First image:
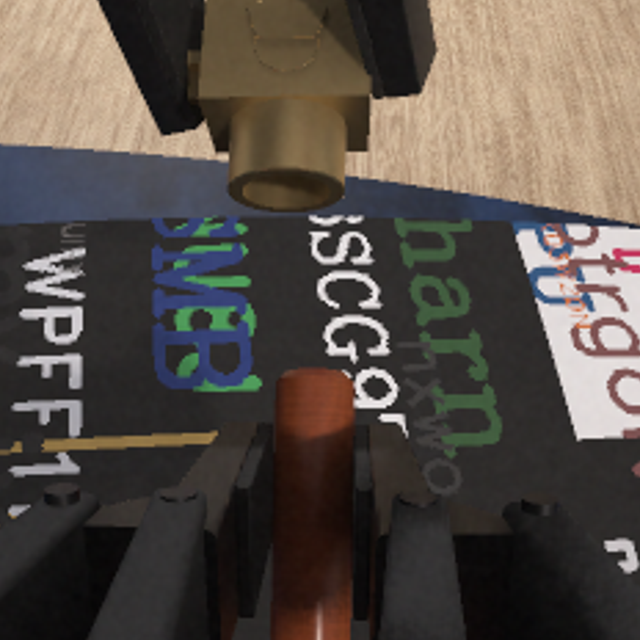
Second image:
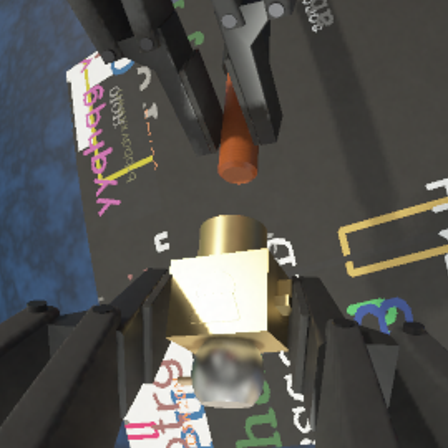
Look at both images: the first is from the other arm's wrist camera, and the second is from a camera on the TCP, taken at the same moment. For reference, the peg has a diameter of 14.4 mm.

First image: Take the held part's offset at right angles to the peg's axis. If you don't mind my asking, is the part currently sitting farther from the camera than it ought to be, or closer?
closer
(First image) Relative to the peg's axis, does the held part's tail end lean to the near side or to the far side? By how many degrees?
0°
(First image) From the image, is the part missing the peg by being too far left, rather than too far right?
Yes
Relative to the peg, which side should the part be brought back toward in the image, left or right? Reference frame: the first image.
Right
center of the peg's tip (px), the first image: (315, 373)
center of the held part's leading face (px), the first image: (286, 192)
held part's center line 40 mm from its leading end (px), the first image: (292, 6)
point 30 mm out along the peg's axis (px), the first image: (319, 218)
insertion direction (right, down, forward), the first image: [-0.02, 0.99, -0.10]
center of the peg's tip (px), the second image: (237, 175)
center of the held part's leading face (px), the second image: (233, 230)
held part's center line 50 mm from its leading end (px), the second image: (227, 392)
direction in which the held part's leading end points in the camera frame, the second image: [0.03, -0.93, 0.37]
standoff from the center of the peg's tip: 30 mm
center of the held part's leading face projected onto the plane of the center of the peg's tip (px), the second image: (239, 152)
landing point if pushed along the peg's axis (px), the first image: (279, 359)
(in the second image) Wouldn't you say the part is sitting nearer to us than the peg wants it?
Yes
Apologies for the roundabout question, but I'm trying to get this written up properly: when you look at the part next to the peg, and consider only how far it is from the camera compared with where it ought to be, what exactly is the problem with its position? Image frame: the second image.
It's too close to the camera
